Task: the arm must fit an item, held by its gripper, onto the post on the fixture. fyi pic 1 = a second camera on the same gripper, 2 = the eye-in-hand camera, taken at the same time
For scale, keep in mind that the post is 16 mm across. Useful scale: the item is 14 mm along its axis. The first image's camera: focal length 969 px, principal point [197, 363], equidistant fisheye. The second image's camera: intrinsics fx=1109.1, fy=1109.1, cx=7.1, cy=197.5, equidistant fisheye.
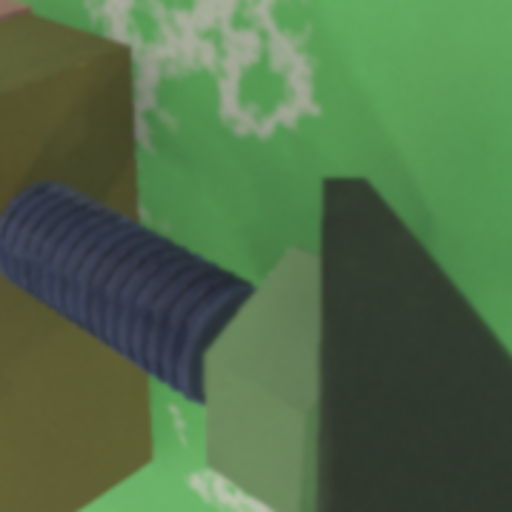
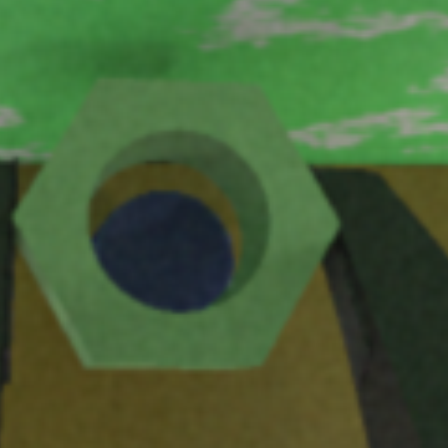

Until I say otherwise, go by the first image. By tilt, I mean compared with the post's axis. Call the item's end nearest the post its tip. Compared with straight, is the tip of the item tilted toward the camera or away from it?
The tip is tilted 2° away from the camera.
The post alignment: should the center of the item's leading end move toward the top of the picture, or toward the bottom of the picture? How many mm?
2 mm down
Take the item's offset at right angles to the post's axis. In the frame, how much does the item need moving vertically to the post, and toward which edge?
2 mm, toward the bottom edge
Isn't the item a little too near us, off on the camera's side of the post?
Yes
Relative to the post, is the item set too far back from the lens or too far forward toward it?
Too far forward toward the lens, 1 mm.
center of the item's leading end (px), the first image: [286, 360]
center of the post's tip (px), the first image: [232, 348]
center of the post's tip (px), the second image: [166, 260]
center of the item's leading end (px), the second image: [160, 240]
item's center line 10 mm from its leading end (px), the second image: [174, 226]
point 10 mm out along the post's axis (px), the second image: [183, 246]
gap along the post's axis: 7 mm
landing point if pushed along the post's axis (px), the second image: [149, 251]
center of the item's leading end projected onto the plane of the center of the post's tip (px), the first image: [238, 332]
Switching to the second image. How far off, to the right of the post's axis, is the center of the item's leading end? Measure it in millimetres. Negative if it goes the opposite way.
-2
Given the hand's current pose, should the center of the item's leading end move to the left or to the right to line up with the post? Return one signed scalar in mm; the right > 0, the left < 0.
2
